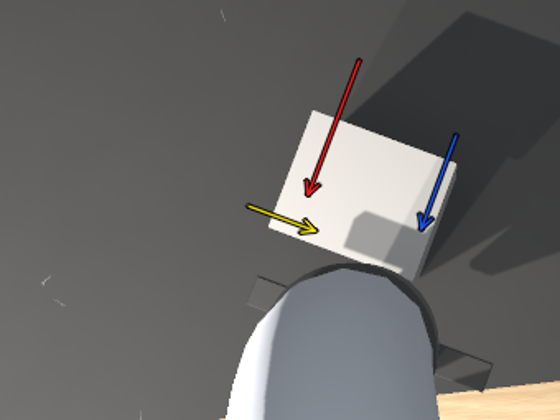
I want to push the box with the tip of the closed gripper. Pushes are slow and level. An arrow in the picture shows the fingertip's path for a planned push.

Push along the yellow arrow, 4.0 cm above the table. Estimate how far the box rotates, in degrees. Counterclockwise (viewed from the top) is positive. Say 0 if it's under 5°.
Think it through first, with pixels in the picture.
The push goes from (248, 206) to (315, 231).
In the picture, it goes mostly right.
The center of mass is at (369, 200).
The push's line passes below the center of mass.
Pushing right, below the center of mass, turns it counterclockwise.
Answer: 24
